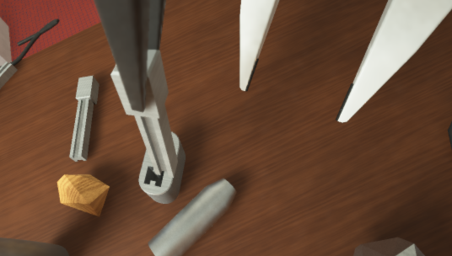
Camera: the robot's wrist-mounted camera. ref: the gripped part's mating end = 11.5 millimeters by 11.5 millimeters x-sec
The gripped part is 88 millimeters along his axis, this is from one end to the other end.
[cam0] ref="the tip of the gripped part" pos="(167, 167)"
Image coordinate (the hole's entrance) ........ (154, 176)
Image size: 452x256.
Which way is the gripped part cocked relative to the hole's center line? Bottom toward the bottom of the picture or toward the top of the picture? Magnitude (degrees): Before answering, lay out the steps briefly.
Bottom at (167, 167)
50 mm back along its center line: (152, 118)
If it were straight, that would be at (146, 135)
The difference has a component of 16.7 px toward the top of the picture
At about 1.84 px/mm, that's 16.7 / 1.84 = 9.1 mm
Its top leans asin(9.1 / 50) = 10° that way, so its bottom points toward the bottom of the picture
Answer: down, 10 degrees

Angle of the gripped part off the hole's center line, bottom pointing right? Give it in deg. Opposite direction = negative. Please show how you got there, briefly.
Bottom at (167, 167)
50 mm back along its center line: (152, 118)
If it were straight, that would be at (146, 135)
The difference has a component of 5.9 px right
At about 1.99 px/mm, that's 5.9 / 1.99 = 3.0 mm
Its top leans asin(3.0 / 50) = 3° that way, so its bottom points left
Answer: -3

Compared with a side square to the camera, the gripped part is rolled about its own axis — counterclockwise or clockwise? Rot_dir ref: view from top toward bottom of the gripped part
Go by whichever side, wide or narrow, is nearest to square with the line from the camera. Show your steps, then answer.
Across its bottom, its midline runs from (158, 166) to (175, 169)
Square to the camera, that would run from (158, 170) to (175, 165)
So it's rolled about 29° clockwise
Answer: clockwise

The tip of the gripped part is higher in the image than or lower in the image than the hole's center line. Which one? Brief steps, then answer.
Bottom at (167, 167), hole at (154, 176)
Gap along the axis ≈ 26.0 mm
Pushed straight in, it lands at (174, 179)
Its miss has a component of 4.5 px toward the bottom of the picture
Scale that way ≈ 1.4 px/mm
Offset = 4.5 / 1.4 = 3.2 mm
Answer: lower
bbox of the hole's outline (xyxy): [143, 166, 164, 186]
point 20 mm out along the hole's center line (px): (147, 167)
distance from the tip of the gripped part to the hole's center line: 14.9 mm
